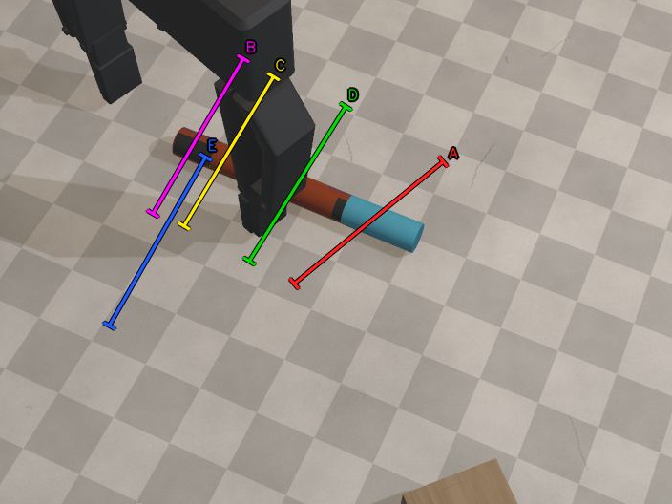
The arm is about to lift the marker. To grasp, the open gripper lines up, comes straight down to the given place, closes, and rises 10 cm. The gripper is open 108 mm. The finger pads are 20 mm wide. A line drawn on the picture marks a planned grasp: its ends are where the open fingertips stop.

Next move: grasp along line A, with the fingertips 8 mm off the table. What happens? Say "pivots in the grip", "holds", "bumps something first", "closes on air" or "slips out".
holds
